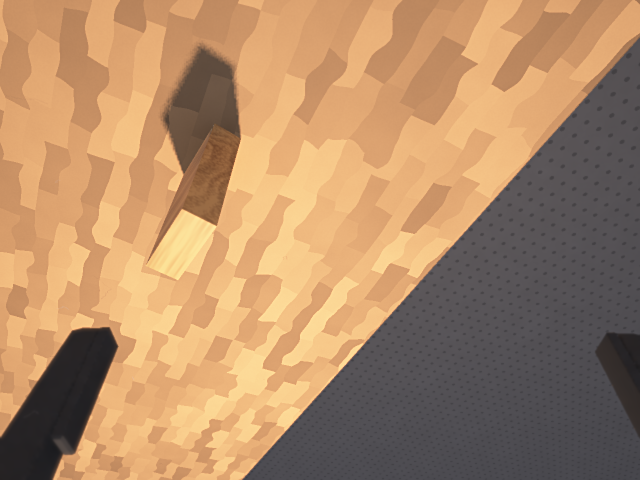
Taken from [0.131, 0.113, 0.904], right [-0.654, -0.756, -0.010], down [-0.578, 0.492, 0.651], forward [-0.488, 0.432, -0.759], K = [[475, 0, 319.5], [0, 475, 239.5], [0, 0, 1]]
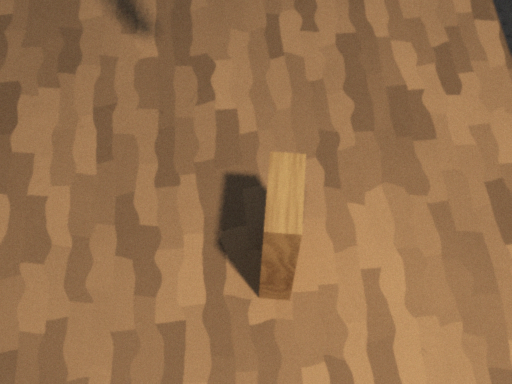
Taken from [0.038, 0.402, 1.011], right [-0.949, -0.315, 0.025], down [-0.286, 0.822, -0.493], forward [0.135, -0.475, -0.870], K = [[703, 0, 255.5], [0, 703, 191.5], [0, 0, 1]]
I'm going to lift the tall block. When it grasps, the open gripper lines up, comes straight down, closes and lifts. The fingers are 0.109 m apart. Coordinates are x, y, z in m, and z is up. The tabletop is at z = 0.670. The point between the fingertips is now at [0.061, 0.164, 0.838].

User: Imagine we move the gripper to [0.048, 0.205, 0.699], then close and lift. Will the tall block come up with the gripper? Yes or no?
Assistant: No
